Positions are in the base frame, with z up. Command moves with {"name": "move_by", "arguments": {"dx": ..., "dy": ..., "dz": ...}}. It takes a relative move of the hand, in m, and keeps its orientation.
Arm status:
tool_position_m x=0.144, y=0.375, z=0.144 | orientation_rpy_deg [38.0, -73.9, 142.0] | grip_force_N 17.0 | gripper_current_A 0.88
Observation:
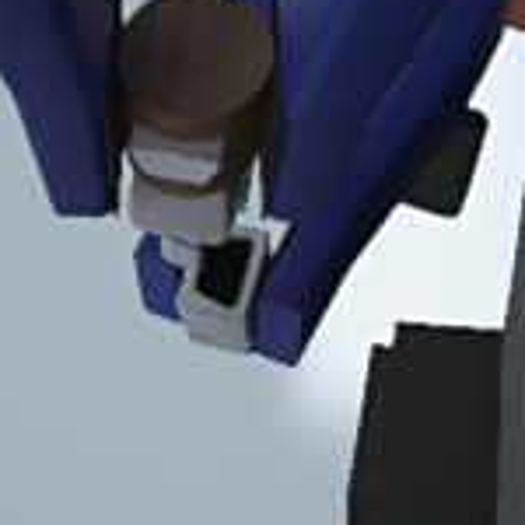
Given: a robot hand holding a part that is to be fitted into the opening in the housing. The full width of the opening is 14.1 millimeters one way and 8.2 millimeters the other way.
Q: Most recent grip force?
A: 17.0 N
